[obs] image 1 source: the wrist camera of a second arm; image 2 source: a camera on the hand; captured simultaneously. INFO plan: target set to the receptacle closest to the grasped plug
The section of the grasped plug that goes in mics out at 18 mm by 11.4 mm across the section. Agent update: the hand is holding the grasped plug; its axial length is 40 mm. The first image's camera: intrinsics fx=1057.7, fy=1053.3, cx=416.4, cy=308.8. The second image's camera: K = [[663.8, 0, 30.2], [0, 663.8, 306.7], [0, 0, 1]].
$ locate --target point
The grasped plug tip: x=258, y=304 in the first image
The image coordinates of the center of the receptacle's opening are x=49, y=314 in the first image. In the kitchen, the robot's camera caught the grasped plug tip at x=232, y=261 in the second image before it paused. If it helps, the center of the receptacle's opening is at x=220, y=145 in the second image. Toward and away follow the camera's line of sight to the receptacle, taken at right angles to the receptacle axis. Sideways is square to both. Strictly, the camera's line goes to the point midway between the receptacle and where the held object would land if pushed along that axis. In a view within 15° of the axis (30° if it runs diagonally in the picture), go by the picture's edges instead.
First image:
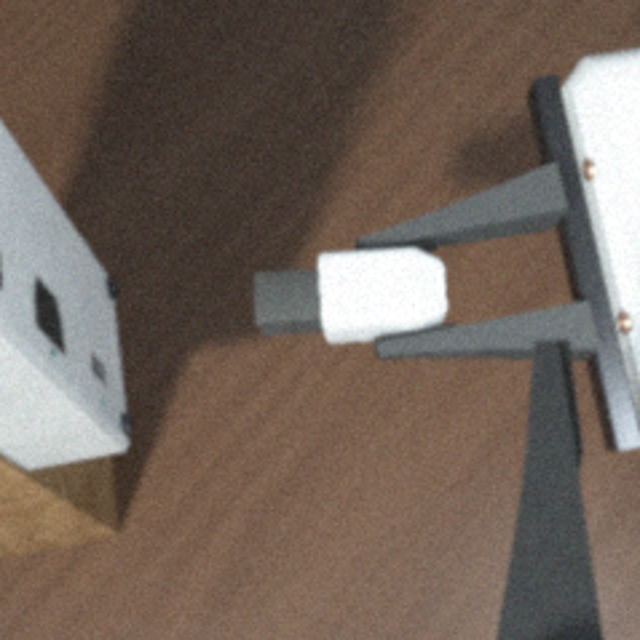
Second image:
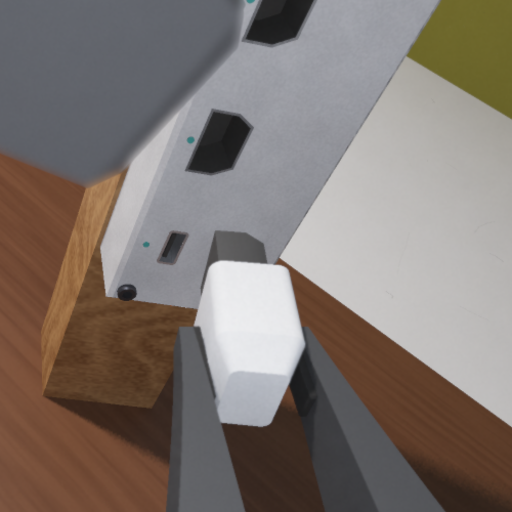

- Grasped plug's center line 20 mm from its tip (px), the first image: x=350, y=298
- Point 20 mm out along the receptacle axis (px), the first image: x=142, y=297
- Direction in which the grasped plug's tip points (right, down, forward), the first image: [-1.00, 0.07, -0.05]
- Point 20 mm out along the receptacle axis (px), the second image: x=236, y=188
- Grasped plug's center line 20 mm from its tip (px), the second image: x=240, y=323
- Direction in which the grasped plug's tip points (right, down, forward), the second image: [0.12, -0.71, 0.69]
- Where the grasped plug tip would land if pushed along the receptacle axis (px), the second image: x=198, y=155
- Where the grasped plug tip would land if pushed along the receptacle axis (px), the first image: x=57, y=341
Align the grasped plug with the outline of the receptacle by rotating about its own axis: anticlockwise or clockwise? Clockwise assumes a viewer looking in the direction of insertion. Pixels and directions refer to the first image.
Clockwise
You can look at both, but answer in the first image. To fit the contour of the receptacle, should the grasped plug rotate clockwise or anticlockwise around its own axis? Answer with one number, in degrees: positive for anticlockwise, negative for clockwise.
-11
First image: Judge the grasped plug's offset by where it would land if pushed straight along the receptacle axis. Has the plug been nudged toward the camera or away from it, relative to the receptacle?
Away from it
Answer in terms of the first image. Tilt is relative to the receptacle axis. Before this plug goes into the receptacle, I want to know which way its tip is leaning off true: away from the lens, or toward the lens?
Away from the lens
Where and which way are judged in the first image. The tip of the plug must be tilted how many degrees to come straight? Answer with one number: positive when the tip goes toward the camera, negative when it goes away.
+2°
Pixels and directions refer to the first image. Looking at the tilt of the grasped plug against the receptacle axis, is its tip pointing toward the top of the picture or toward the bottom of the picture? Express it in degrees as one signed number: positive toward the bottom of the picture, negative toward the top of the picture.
-7
